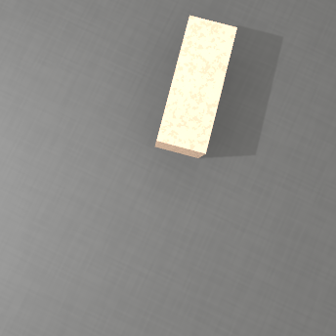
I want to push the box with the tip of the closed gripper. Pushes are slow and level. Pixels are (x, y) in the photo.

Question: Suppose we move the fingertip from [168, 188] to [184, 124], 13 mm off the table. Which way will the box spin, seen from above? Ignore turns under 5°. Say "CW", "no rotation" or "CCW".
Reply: no rotation
